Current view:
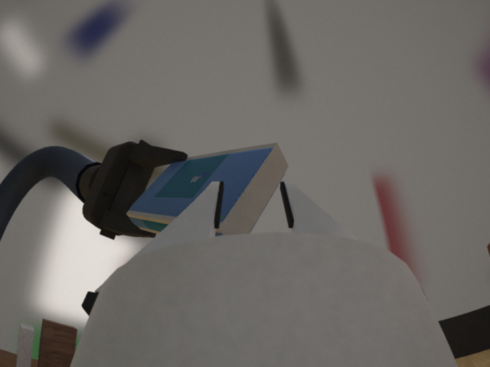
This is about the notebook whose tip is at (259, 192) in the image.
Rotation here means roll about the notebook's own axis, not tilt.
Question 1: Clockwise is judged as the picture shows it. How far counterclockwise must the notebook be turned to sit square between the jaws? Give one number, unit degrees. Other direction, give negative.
22.3

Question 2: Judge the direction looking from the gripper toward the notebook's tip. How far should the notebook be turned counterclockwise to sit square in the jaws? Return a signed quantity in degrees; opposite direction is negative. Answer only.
-22.3

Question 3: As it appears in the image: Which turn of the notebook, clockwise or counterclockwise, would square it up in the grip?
counterclockwise
